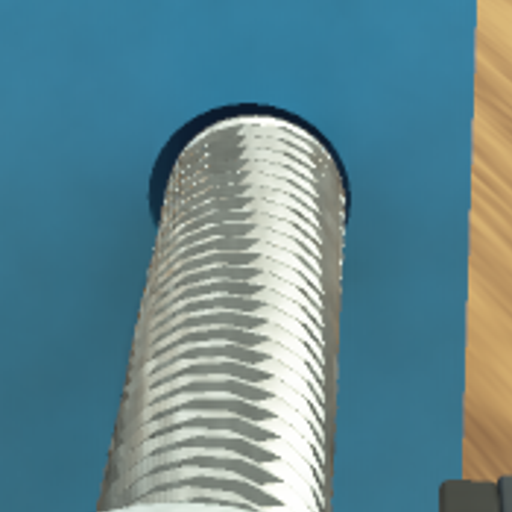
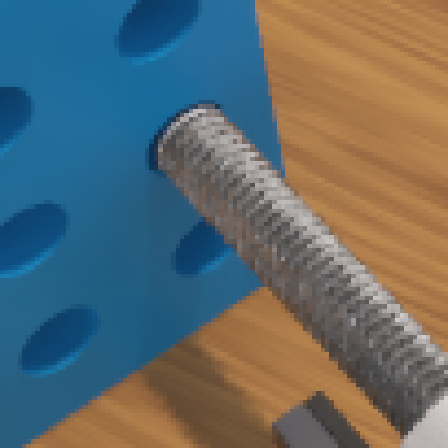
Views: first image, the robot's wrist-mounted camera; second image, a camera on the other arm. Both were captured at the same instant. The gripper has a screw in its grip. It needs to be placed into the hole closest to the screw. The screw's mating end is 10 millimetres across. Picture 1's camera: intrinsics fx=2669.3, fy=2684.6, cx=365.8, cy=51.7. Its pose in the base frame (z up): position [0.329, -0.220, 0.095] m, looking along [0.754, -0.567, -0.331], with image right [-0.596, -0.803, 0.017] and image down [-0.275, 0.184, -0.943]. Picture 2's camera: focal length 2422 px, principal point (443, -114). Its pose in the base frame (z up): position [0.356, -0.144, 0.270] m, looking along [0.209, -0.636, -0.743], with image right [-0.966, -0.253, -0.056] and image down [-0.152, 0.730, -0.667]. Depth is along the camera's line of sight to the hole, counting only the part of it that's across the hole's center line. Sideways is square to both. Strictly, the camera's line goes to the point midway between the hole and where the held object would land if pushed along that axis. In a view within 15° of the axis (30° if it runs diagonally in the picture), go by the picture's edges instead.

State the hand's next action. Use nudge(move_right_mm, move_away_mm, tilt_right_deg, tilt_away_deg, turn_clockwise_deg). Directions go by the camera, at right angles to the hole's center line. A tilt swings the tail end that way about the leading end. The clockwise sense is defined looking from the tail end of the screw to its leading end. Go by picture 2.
nudge(-0.4, 0.1, 0, 0, 0)
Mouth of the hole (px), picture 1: (249, 198)
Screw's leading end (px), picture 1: (255, 195)
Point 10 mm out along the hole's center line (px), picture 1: (239, 273)
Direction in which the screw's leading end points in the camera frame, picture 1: [0.01, -0.33, 0.94]
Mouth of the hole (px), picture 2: (186, 139)
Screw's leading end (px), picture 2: (188, 137)
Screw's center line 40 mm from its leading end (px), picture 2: (393, 362)
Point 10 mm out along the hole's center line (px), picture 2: (234, 192)
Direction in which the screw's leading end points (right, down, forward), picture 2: [-0.62, -0.56, 0.55]
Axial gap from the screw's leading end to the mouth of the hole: 0.1 mm
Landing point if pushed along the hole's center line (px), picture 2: (188, 136)
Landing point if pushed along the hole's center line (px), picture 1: (256, 194)
